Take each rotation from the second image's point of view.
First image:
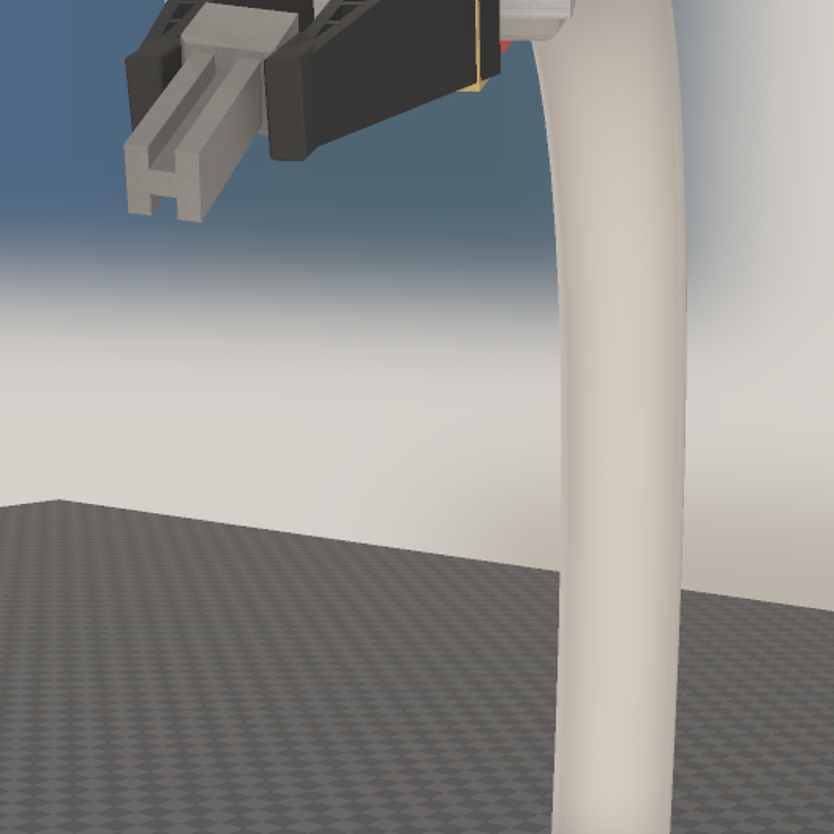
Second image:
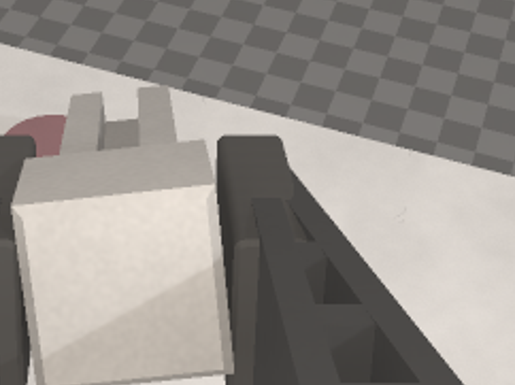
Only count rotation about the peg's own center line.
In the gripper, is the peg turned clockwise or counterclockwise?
counterclockwise

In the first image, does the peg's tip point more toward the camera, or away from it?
toward

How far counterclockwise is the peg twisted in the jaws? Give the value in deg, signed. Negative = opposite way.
6
